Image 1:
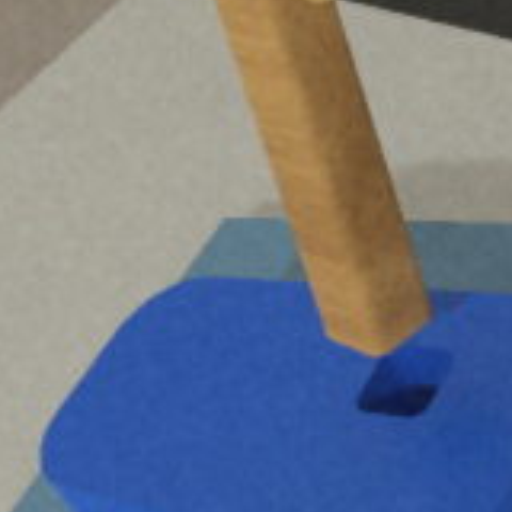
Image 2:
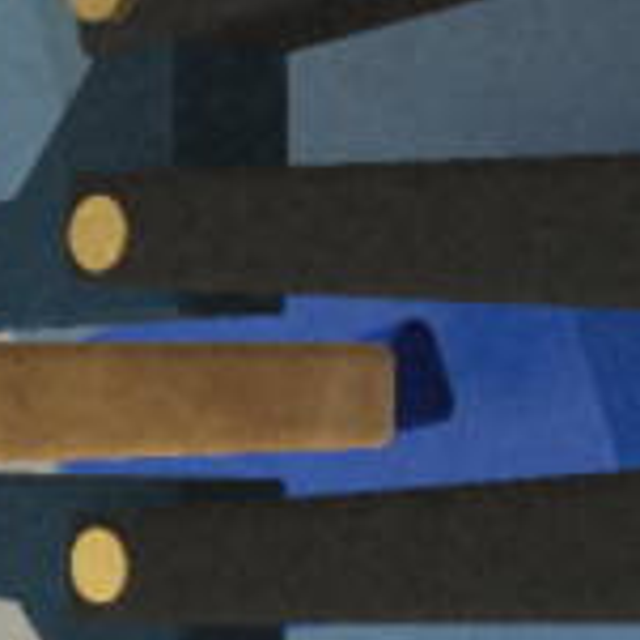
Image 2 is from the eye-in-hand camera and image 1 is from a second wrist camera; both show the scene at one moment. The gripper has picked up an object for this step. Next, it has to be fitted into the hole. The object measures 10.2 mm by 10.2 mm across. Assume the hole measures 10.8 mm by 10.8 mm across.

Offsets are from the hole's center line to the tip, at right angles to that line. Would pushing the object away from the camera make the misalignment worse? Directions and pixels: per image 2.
No

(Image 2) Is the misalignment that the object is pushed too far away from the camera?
No

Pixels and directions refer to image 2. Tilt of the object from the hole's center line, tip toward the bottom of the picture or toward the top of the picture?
down

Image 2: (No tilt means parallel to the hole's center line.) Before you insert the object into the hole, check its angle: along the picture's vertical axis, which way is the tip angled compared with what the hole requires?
Down

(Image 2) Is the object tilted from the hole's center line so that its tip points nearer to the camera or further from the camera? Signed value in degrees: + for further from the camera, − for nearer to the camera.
+8

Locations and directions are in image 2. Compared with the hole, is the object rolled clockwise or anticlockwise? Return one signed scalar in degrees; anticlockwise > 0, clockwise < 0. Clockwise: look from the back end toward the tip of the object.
-12
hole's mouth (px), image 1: [404, 380]
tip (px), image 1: [379, 323]
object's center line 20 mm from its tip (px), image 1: [332, 177]
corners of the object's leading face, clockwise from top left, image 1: [320, 334], [378, 288], [440, 311], [380, 360]
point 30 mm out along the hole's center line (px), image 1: [283, 194]
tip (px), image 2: [349, 395]
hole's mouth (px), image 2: [402, 377]
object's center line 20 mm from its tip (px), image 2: [210, 398]
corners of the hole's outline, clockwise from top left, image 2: [348, 337], [427, 313], [460, 417], [378, 438]
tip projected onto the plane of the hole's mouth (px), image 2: [418, 373]
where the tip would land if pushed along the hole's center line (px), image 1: [418, 382]

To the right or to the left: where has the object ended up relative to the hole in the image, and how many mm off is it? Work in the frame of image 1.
To the right, 1 mm

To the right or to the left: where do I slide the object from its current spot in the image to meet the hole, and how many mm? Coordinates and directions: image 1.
To the left, 1 mm
